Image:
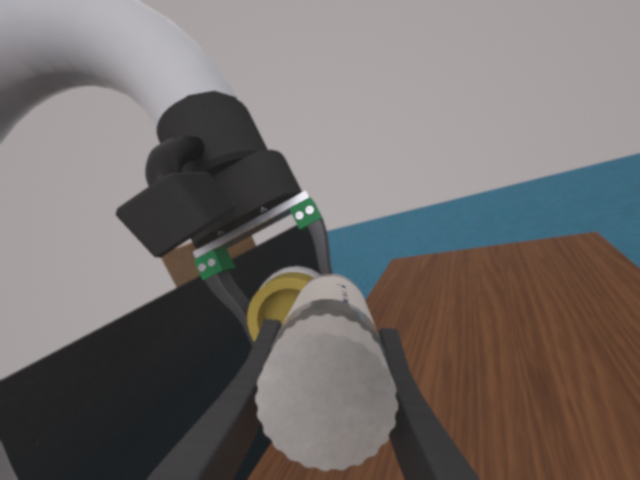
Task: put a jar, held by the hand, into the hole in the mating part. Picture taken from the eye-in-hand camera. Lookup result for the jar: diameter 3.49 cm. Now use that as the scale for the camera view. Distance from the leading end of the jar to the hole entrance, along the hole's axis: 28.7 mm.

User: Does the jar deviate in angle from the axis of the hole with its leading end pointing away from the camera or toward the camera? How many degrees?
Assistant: away, 2°

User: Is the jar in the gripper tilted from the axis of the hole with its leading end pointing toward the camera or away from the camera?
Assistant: away

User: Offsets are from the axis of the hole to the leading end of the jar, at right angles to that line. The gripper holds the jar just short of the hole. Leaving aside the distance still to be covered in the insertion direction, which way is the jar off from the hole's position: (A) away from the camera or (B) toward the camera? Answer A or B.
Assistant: B
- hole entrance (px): [289, 321]
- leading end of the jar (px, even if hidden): [330, 306]
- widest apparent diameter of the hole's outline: 67 px
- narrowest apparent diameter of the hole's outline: 63 px
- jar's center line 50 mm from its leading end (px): [327, 357]
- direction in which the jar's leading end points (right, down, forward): [0.06, -0.05, 1.00]
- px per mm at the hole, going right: 1.5
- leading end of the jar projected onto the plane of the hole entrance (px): [331, 289]
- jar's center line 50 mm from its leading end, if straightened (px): [327, 364]
